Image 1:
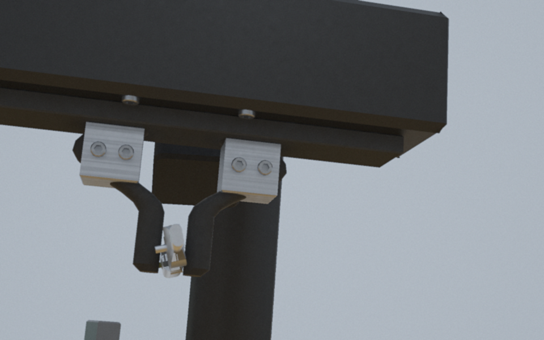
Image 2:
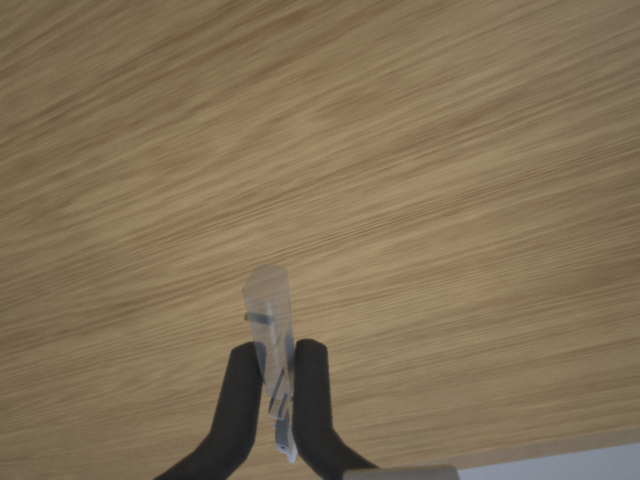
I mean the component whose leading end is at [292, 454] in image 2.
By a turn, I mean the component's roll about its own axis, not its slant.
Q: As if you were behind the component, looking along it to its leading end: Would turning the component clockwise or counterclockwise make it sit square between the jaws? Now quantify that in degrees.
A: 16.3 degrees counterclockwise

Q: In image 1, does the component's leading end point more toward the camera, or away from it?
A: Toward

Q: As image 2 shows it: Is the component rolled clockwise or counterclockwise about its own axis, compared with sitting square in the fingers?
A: Clockwise

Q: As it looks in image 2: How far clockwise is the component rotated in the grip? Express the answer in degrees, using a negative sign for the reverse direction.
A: 16.3
